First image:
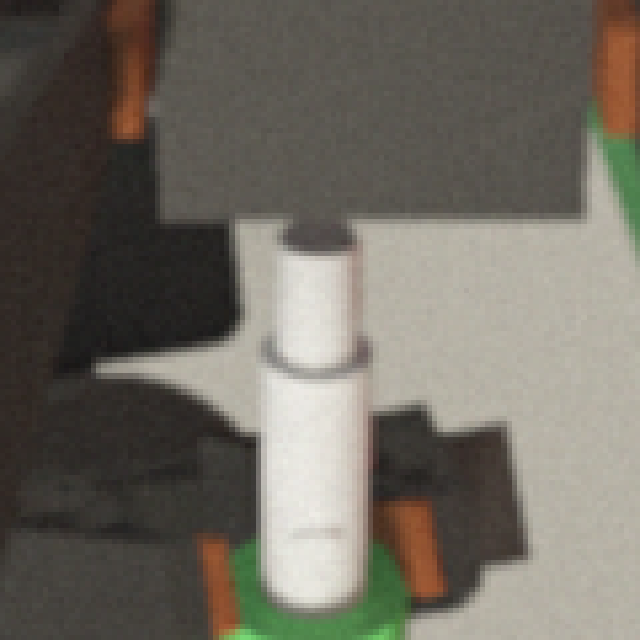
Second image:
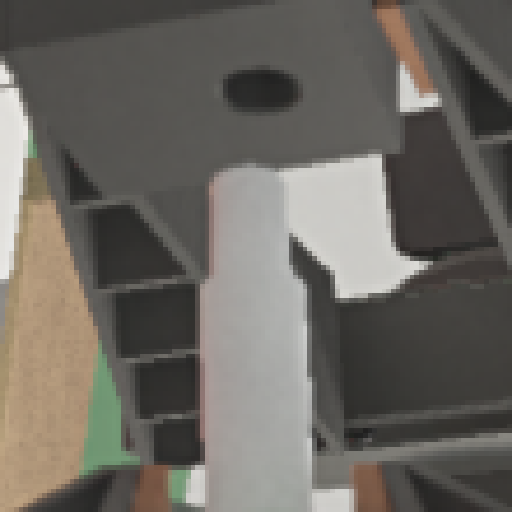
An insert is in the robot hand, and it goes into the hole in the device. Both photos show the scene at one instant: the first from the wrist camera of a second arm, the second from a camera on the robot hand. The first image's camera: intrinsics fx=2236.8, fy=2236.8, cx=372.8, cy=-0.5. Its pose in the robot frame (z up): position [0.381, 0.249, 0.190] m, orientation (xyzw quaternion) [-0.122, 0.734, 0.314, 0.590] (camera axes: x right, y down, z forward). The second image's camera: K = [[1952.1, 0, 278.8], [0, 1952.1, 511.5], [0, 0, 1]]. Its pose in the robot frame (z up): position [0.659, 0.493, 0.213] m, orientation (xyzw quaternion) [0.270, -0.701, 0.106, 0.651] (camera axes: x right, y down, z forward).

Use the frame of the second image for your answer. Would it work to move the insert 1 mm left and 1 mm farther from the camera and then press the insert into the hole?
No. That move goes the wrong way. Shift the insert 1 mm right and 1 mm farther from the camera. Then slide it straight in.

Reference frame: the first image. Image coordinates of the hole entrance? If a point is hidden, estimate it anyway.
[305, 132]

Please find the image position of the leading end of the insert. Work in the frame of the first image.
[318, 237]

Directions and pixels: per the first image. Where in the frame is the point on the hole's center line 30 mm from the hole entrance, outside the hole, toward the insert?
[310, 442]

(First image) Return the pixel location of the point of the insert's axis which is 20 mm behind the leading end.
[315, 438]

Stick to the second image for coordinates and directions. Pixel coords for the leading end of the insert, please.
[248, 184]

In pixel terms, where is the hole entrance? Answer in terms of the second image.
[259, 92]

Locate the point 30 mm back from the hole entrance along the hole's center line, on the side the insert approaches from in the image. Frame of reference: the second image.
[263, 381]

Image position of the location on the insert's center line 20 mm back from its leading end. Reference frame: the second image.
[255, 381]

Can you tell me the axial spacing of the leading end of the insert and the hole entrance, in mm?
10

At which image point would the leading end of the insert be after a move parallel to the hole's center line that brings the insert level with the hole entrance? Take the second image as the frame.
[247, 86]

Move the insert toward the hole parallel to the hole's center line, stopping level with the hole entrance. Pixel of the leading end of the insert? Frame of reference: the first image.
[317, 125]
